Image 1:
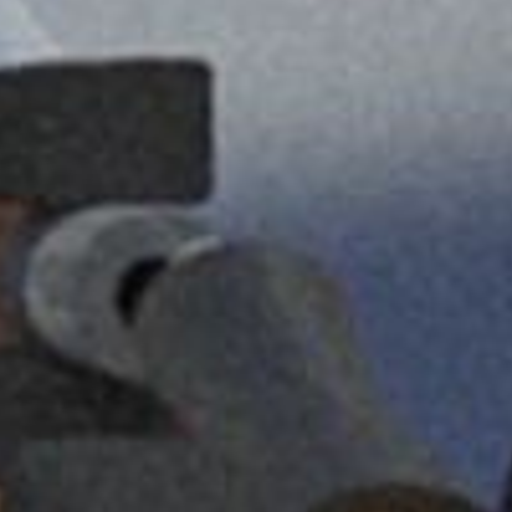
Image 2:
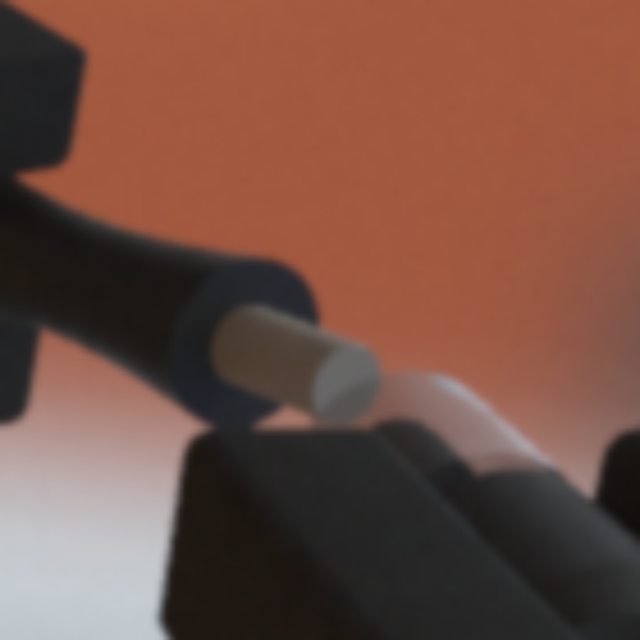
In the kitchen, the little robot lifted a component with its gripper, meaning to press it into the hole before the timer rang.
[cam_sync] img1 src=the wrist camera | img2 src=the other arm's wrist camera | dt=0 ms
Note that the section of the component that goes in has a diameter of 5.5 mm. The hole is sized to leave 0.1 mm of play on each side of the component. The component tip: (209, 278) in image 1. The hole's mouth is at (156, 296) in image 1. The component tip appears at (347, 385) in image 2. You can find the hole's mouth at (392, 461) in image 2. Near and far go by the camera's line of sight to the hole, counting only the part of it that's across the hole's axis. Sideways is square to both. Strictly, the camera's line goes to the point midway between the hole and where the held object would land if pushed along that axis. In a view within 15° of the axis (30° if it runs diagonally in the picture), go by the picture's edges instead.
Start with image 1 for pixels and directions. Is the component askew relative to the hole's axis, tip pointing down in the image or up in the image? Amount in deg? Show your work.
Tip at (209, 278)
30 mm back along its center line: (321, 476)
If it were straight, that would be at (409, 308)
The difference has a component of 181.1 px down in the image
At about 19.17 px/mm, that's 181.1 / 19.17 = 9.4 mm
Its tail end leans asin(9.4 / 30) = 18° that way, so its tip points up in the image
Final answer: up, 18°

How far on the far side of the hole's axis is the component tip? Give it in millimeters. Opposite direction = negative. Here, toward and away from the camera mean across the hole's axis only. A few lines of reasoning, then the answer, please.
Image 1: tip at (209, 278), hole at (156, 296)
Image 2: tip at (347, 385), hole at (392, 461)
Let g be the gap along the axis, d the offset away from image 1's camera, and s the offset downward in image 1
s ≈ -1.8 mm
In image 1 it looks 2.8 mm out along the axis: 0.3 g + 0.95 d + 0.02 s = 2.8
In image 2 it looks 5.2 mm out along the axis: 0.59 g + 0.65 d + 0.47 s = 5.2
Solving: g = 10.7 mm, d = -0.4 mm
Final answer: -0.4

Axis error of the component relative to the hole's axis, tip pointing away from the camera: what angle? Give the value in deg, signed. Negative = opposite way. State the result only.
4
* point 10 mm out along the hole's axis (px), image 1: (206, 306)
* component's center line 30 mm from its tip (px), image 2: (63, 271)
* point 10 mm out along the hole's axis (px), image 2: (322, 389)
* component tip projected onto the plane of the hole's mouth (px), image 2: (424, 461)
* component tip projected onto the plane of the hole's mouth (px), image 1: (156, 269)
